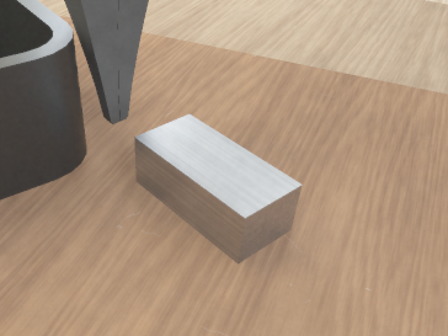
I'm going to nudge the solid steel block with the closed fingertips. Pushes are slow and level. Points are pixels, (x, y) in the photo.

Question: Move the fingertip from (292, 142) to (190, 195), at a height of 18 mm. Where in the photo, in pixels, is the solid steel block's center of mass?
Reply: (211, 182)

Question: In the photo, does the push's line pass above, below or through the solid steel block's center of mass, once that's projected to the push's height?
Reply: Below it

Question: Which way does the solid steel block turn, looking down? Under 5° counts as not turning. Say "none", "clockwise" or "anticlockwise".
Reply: clockwise
